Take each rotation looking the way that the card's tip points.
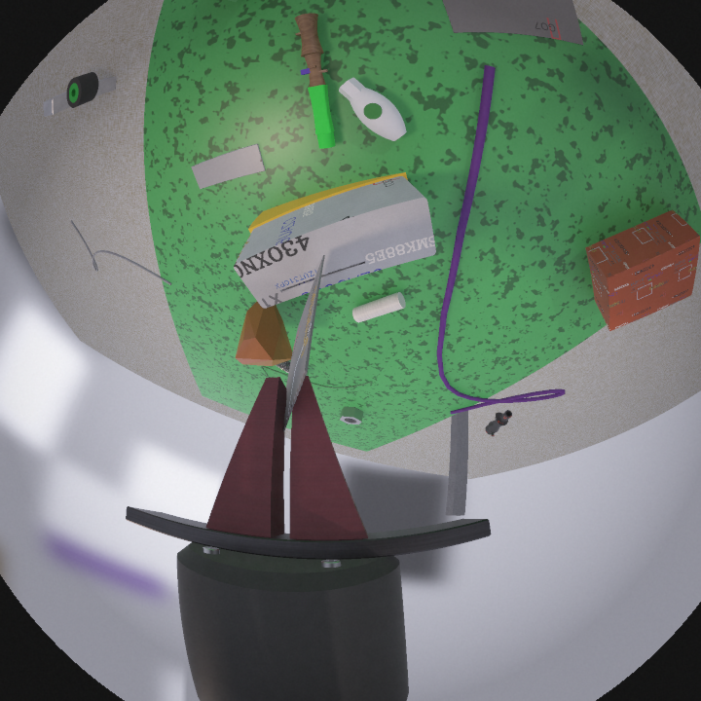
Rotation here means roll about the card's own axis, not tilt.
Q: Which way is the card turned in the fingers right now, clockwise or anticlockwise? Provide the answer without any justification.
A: clockwise
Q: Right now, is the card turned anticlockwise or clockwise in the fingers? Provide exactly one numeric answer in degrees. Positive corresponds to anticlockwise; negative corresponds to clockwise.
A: -24
